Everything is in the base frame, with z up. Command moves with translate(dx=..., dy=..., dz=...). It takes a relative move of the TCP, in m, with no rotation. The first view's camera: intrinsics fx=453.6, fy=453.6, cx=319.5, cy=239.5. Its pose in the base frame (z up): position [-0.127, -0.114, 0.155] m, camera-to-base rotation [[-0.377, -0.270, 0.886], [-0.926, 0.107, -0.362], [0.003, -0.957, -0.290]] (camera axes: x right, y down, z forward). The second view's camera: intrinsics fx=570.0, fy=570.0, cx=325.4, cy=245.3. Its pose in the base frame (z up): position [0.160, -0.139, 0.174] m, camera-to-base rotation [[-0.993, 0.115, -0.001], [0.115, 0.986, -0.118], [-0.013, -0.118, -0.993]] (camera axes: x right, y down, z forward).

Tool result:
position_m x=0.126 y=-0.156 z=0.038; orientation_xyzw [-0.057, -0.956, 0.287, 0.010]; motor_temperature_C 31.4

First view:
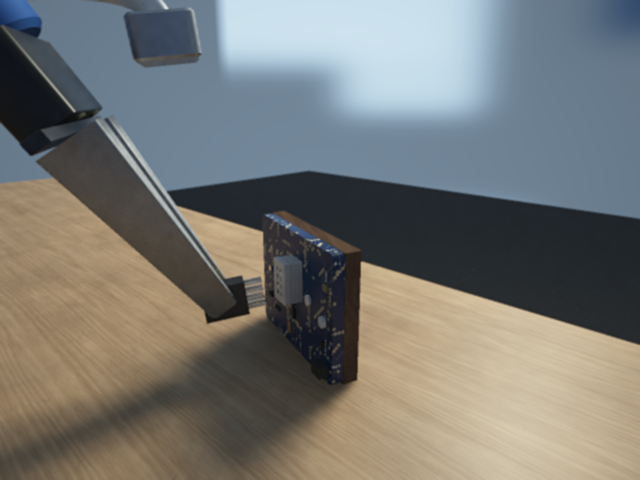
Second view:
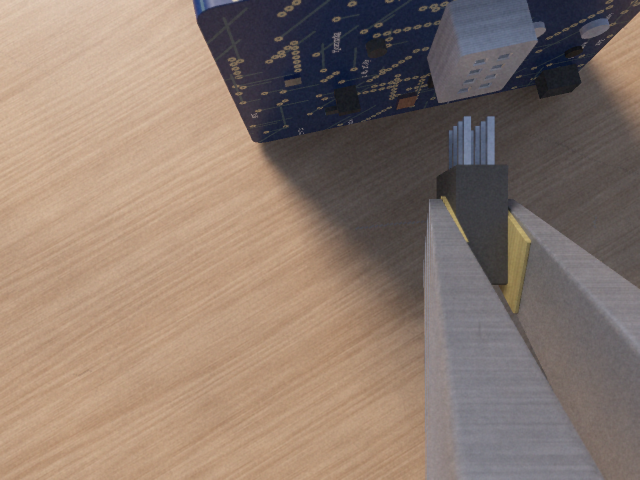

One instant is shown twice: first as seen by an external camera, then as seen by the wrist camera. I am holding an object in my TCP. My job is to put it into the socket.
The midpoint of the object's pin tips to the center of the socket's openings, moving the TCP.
translate(dx=-0.003, dy=-0.009, dz=0.006)
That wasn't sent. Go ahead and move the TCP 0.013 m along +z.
translate(dx=0.000, dy=0.000, dz=0.013)
